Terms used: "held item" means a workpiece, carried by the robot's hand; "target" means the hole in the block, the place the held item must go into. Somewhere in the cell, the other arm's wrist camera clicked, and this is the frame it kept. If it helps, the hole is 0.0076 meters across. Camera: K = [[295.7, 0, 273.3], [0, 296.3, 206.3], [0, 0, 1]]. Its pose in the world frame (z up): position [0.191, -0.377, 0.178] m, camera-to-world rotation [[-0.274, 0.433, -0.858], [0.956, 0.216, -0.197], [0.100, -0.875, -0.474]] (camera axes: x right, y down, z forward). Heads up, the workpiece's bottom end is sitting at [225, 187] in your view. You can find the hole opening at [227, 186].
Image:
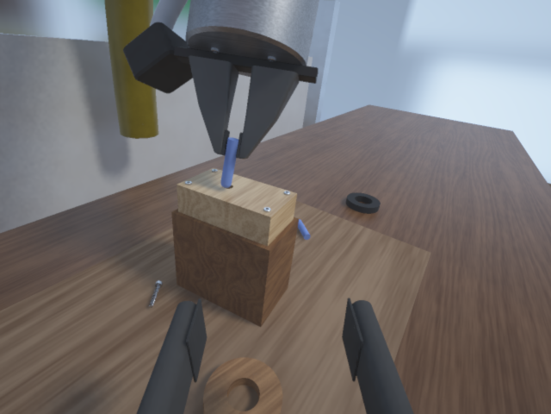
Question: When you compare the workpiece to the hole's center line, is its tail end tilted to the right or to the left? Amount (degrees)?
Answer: Right, 8 degrees

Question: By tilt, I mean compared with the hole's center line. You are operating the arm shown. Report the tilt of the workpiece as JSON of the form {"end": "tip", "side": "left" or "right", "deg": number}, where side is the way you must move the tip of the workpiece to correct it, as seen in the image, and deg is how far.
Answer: {"end": "tip", "side": "right", "deg": 8}

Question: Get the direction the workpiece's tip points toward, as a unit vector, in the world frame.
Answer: [0.09, -0.11, -0.99]

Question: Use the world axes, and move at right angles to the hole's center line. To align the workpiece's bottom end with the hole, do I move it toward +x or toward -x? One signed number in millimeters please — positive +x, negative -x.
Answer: -6.6

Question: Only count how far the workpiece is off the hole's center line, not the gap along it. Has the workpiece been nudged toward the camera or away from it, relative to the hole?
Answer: Toward it

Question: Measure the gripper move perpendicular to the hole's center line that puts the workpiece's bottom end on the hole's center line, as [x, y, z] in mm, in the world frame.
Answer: [-6.6, -1.0, 0.0]

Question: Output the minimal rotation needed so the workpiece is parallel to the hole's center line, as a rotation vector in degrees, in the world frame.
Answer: [6, 5, 0]

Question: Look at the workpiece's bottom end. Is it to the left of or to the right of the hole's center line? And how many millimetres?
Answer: Left, 1.7 mm

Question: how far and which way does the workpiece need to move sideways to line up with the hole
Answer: 1.7 mm right
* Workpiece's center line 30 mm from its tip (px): [232, 144]
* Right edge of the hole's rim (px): [233, 186]
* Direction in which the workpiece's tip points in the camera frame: [-0.23, 0.88, 0.42]
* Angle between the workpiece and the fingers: 18 degrees
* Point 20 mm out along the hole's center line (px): [228, 159]
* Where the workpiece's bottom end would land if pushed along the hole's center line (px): [225, 190]
